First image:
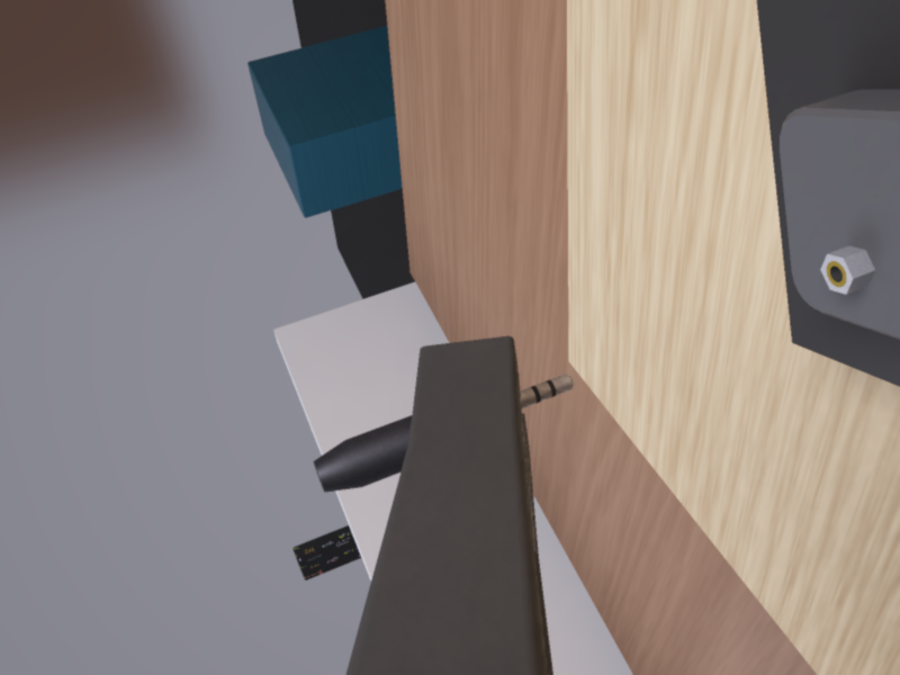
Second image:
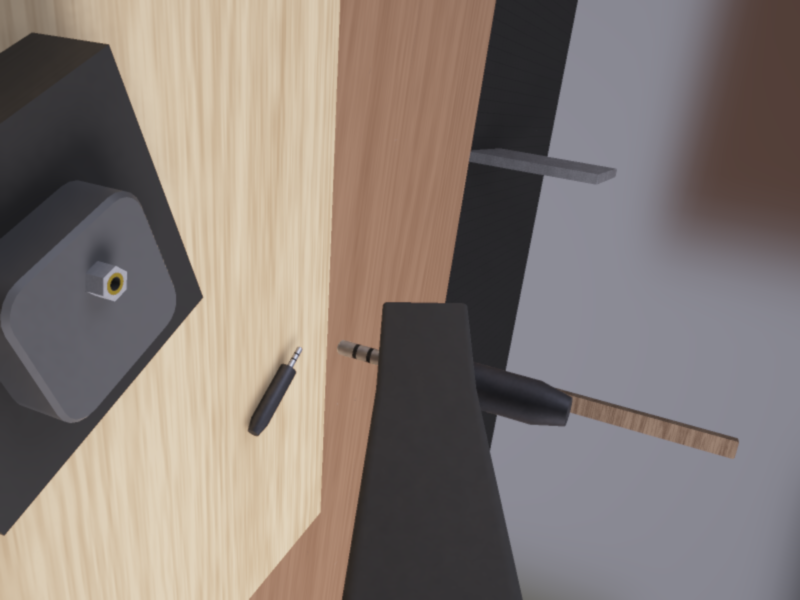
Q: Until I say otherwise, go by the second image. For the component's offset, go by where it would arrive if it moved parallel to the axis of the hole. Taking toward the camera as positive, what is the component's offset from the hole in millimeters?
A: 1 mm

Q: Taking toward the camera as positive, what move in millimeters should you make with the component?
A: -1 mm

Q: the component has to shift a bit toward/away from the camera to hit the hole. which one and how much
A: away, 1 mm
